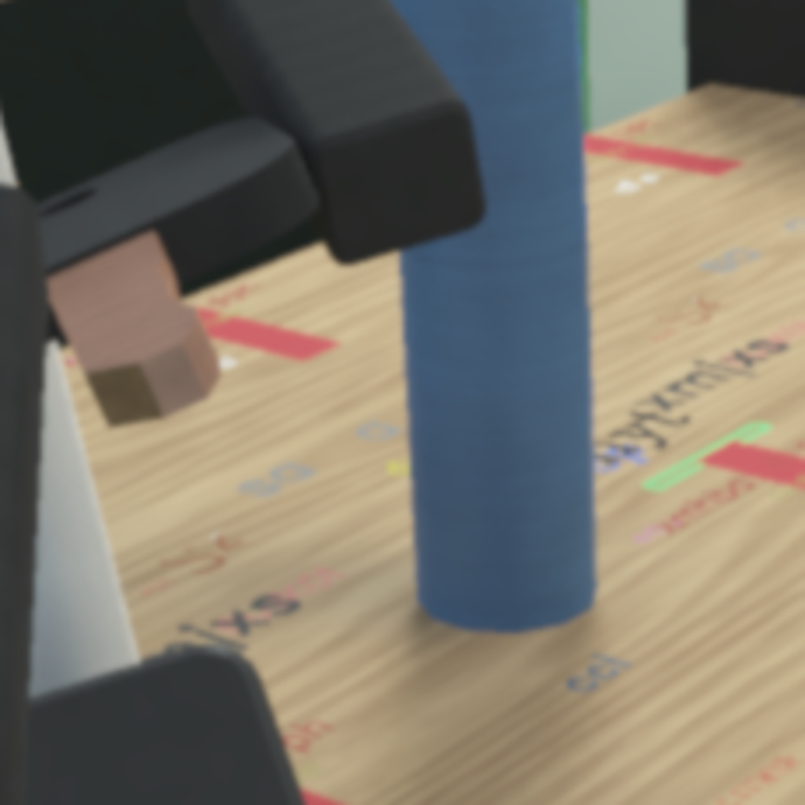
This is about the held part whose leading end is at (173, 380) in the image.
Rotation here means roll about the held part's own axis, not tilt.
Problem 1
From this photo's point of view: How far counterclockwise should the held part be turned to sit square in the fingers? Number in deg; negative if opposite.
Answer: -8.0
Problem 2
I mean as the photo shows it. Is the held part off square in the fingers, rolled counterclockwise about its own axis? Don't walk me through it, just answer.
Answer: yes
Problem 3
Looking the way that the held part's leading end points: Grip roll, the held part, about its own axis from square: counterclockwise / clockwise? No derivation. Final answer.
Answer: clockwise
